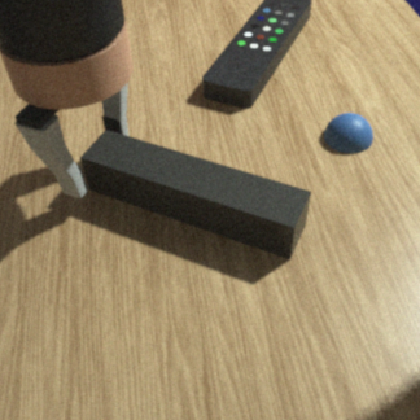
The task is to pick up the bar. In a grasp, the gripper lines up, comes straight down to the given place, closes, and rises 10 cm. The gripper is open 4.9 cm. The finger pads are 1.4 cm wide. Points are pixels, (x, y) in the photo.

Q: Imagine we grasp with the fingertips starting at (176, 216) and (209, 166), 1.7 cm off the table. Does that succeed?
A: Yes
